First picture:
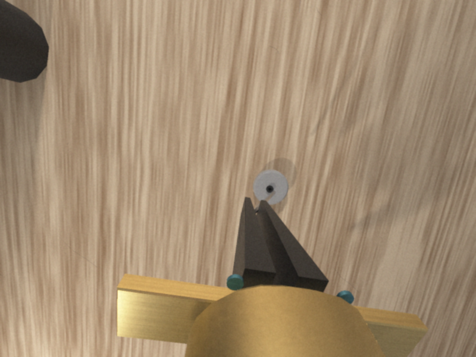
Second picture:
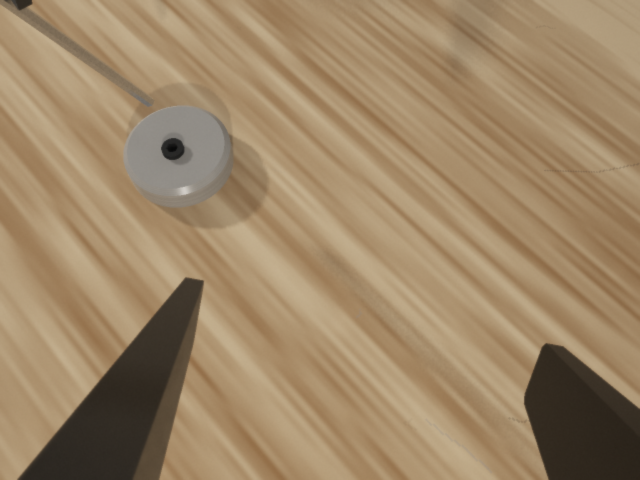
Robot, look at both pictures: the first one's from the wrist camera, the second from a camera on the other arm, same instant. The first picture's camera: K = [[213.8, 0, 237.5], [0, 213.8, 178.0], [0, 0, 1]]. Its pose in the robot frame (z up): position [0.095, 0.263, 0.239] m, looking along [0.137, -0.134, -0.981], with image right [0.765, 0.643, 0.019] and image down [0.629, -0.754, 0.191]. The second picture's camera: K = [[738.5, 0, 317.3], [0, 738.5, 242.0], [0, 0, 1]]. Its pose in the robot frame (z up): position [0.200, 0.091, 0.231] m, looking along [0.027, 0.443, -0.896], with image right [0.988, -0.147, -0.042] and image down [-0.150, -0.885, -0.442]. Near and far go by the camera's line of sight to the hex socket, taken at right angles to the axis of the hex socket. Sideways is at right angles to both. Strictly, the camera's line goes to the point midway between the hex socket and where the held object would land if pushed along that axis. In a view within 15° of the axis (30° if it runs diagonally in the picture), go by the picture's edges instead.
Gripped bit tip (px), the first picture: (274, 192)
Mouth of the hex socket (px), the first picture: (270, 189)
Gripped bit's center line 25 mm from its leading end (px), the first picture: (268, 197)
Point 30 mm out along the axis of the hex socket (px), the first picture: (275, 196)
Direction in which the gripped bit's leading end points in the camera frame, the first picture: [0.34, -0.12, 0.93]
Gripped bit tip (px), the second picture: (150, 102)
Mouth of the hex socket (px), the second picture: (172, 147)
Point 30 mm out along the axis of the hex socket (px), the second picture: (151, 95)
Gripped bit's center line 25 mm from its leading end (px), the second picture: (105, 70)
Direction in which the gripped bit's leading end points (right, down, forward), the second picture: [0.32, 0.20, 0.92]
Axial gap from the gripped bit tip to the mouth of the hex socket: 23.7 mm
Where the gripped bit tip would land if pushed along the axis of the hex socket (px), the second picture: (166, 142)
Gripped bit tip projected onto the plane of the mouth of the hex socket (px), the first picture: (270, 186)

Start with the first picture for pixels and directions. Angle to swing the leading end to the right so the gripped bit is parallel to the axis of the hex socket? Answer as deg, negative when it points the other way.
-21

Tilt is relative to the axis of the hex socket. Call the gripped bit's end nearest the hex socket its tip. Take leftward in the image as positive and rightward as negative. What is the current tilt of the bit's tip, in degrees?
-21°

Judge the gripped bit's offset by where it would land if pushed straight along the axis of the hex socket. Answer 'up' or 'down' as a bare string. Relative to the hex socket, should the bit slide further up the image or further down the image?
down

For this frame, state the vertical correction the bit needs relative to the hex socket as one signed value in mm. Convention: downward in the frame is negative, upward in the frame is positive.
-3.1 mm

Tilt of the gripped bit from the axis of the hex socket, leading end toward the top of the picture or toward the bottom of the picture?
Down

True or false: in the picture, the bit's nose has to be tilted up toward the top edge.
True
